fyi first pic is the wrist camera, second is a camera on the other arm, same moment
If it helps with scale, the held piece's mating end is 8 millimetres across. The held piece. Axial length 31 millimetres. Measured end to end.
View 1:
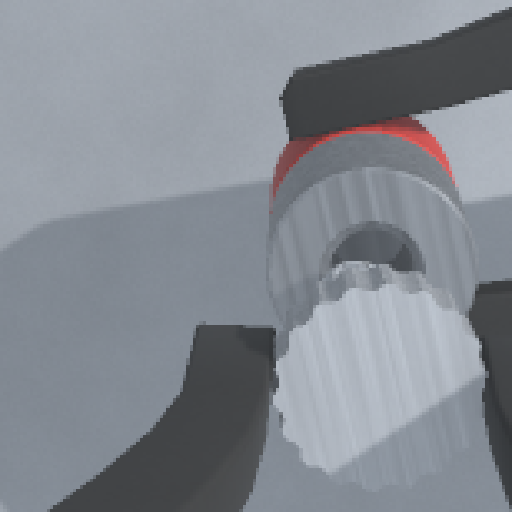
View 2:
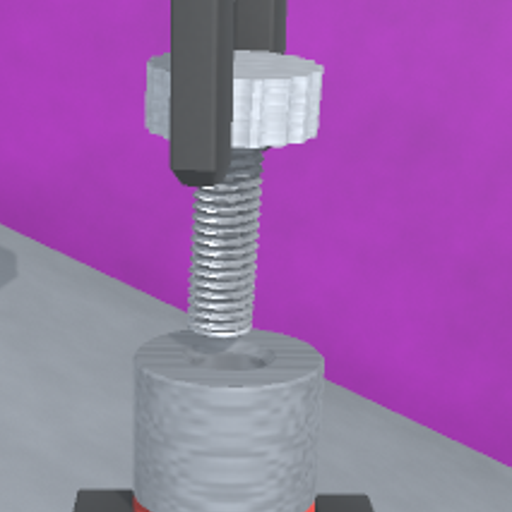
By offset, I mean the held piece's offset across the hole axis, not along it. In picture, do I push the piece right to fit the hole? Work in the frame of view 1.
Yes

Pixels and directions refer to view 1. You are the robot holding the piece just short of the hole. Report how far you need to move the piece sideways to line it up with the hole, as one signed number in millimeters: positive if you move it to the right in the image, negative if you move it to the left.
+2 mm

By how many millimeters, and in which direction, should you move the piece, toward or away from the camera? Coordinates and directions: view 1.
1 mm toward the camera

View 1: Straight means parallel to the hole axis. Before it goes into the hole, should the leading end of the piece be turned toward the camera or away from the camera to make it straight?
toward
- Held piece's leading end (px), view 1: (355,295)
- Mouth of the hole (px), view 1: (372,272)
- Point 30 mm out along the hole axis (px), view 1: (384,370)
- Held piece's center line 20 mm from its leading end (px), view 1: (370,352)
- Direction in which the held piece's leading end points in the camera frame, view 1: [-0.03, -0.27, 0.96]
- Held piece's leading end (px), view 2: (219,326)
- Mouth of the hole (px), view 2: (228,355)
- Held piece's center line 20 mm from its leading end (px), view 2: (229,161)
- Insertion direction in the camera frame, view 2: [0.00, 0.92, 0.39]
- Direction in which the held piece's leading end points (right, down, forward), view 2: [-0.02, 0.90, 0.44]
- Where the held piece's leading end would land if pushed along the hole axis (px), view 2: (218,349)
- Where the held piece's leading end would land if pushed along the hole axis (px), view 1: (354,287)
